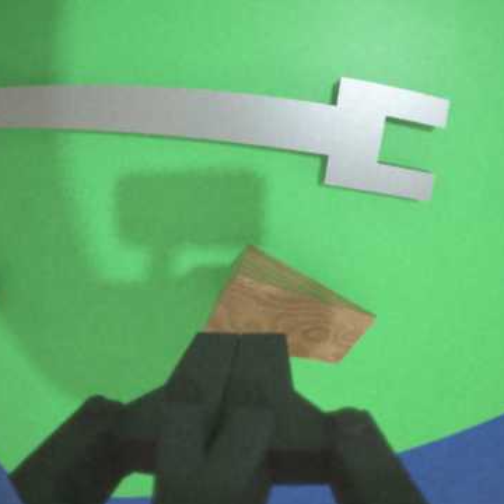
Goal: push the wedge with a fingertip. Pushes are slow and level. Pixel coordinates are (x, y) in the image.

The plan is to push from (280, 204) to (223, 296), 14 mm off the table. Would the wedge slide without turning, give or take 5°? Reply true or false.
false
